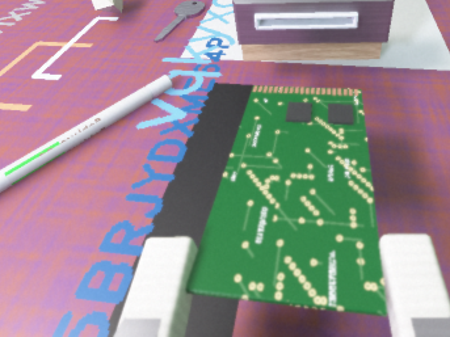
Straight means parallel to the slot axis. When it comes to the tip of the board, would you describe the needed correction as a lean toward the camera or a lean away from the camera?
Toward
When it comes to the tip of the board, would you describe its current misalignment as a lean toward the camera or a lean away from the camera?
Away
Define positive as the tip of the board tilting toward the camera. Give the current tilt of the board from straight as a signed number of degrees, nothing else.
-6
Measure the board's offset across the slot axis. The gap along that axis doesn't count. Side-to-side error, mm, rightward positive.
-1.2 mm
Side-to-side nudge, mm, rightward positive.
1.2 mm
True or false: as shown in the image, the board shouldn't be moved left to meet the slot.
True
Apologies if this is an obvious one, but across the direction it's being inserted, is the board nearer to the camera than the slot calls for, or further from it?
further
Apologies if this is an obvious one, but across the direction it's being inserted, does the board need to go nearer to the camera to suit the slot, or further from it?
nearer
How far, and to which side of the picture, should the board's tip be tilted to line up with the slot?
5° to the left
